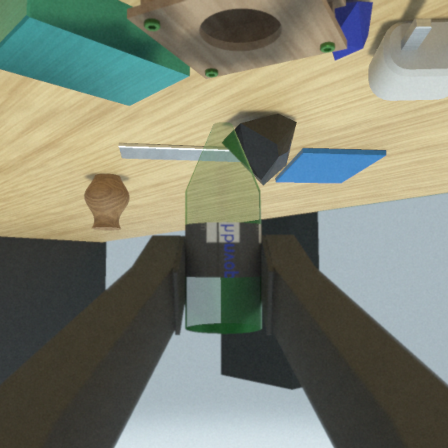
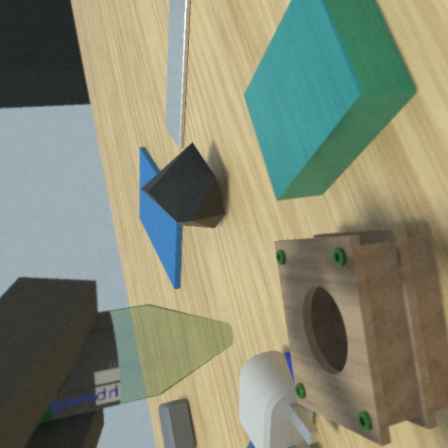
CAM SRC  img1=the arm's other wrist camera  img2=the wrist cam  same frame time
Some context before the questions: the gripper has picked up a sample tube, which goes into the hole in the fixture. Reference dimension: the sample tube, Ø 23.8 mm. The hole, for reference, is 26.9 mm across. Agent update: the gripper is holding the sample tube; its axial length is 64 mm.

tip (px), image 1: [222, 124]
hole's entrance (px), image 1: [240, 31]
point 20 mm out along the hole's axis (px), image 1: [241, 91]
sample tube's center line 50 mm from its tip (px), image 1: [223, 282]
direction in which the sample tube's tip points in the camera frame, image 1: [0.00, -1.00, 0.06]
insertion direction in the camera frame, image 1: [0.00, -0.99, 0.11]
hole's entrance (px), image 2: [323, 329]
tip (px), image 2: [229, 334]
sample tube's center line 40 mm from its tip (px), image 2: [81, 362]
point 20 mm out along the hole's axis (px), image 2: [264, 343]
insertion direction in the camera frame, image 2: [0.91, -0.10, 0.41]
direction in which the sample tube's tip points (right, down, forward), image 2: [0.93, -0.08, 0.37]
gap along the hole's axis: 31 mm
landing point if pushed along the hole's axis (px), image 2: [324, 312]
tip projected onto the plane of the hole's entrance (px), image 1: [222, 32]
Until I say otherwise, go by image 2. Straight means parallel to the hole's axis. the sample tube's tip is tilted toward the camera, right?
yes
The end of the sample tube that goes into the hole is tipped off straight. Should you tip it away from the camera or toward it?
away
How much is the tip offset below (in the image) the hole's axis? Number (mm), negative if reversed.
-5
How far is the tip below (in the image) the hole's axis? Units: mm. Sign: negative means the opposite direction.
-5
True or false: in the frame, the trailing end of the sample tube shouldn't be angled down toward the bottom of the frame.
False
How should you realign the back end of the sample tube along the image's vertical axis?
Tilt it down
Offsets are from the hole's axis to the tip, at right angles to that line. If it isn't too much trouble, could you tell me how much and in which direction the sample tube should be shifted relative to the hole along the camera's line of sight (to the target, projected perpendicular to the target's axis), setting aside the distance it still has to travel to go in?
3 mm away from the camera
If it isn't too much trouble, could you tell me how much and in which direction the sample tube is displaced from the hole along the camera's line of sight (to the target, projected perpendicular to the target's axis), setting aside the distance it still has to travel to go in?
3 mm toward the camera
